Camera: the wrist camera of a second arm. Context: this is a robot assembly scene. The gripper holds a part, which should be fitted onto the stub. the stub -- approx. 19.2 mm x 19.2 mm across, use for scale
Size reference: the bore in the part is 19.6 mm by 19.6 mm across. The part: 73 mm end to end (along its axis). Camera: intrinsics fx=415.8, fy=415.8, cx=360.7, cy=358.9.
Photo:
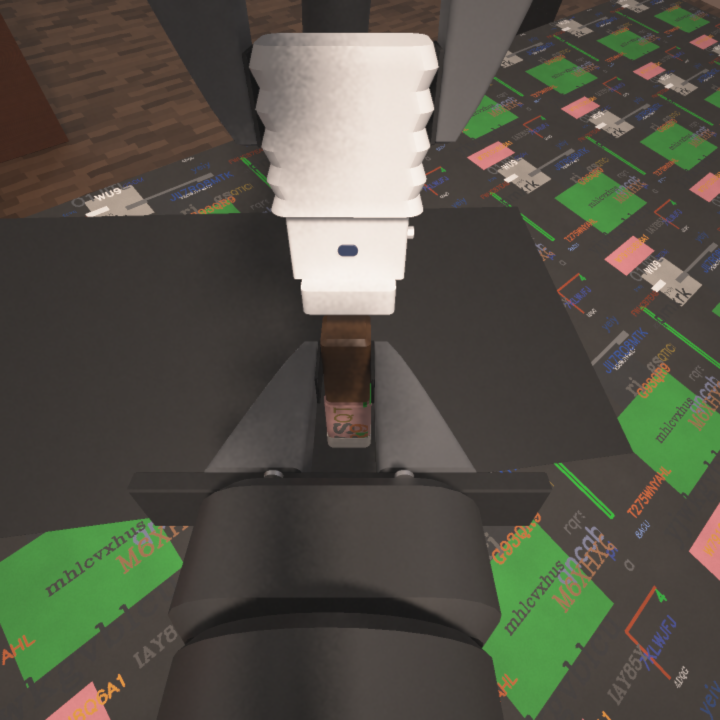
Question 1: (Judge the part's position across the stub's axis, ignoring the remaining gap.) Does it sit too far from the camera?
Yes.

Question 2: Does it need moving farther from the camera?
No.

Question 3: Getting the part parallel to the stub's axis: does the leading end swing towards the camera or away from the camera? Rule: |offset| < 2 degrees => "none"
none

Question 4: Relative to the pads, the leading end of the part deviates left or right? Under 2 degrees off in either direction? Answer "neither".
neither

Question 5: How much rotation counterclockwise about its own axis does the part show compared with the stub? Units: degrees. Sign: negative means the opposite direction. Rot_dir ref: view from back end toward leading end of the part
0

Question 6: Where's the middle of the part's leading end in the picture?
(349, 288)

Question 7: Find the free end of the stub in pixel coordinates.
(346, 325)

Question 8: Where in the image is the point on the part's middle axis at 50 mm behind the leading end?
(346, 140)

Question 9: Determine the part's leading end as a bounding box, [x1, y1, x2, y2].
[302, 265, 394, 315]

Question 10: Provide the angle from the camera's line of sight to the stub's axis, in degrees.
50 degrees

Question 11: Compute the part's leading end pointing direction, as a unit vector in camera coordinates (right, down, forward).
[0.00, 0.71, 0.70]

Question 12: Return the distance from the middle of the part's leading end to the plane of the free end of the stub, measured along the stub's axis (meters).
0.0152 m

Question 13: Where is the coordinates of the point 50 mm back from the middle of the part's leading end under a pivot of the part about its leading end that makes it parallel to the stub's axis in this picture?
(346, 140)

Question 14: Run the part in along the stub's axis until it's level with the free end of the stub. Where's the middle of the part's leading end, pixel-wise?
(350, 320)
